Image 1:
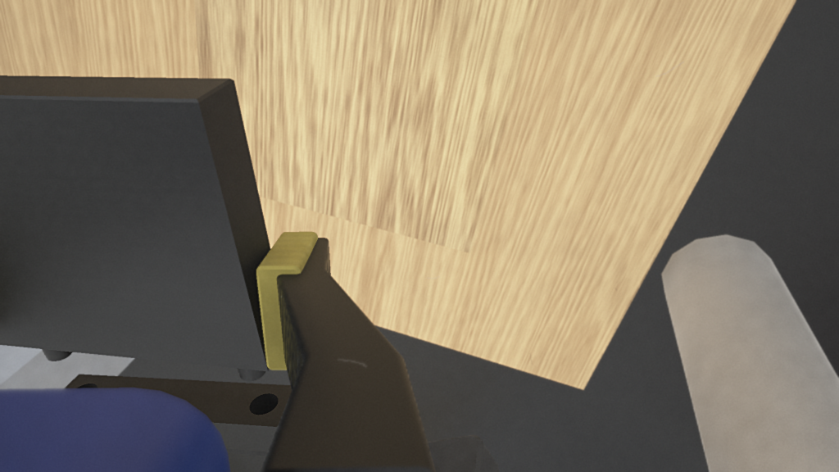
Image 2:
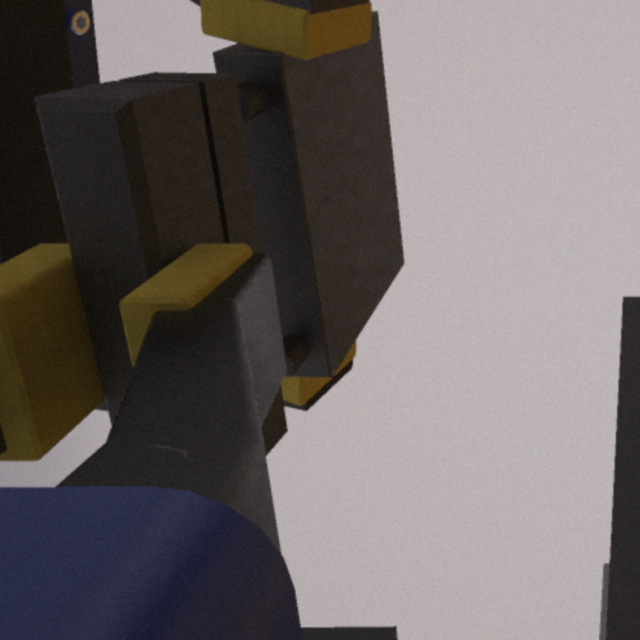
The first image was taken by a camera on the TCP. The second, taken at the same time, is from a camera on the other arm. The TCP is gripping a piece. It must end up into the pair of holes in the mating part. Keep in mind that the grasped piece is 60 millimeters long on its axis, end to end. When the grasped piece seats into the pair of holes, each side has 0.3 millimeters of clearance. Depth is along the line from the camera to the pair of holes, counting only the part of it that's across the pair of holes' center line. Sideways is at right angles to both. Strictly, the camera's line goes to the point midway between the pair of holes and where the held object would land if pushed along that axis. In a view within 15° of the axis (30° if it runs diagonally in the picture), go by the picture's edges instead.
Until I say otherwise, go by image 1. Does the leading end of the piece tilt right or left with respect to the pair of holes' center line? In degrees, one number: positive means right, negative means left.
0

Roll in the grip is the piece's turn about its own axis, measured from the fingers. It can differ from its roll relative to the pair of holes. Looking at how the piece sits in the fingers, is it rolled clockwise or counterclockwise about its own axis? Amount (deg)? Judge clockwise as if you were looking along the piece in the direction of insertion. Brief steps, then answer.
Across its leading end, its midline runs from (147, 372) to (161, 354)
Square in the fingers, that would run from (149, 372) to (159, 354)
So it's rolled about 10° clockwise
So: 10° clockwise

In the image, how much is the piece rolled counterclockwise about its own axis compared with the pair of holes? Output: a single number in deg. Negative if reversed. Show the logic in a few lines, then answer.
Across its leading end, its midline runs from (147, 372) to (161, 354)
Matched to the pair of holes, that would run from (147, 372) to (161, 354)
So it's rolled about 0°
So: 0

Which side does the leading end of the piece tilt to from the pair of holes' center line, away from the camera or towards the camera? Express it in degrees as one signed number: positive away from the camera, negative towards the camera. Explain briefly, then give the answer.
If it were straight, the piece would be seen about 56° from end-on
It's seen about 51° from end-on
Its rear end leans 56 - 51 = 5° towards the camera, so its leading end points away from the camera
So: 5

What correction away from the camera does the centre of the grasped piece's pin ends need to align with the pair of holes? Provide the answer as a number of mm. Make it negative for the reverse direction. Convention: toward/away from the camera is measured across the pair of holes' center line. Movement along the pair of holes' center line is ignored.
-0.2
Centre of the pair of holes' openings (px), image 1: (170, 398)
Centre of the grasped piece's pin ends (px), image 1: (154, 363)
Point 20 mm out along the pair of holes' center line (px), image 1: (140, 327)
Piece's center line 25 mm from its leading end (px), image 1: (115, 269)
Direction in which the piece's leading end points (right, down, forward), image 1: [0.03, 0.85, 0.53]
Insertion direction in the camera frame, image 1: [0.09, 0.88, 0.47]
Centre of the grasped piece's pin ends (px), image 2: (259, 245)
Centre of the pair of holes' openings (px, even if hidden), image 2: (226, 265)
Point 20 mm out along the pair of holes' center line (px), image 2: (287, 225)
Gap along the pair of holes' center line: 10.1 mm
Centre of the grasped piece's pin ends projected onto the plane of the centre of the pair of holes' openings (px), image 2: (226, 266)
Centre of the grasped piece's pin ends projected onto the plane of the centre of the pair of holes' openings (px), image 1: (169, 398)
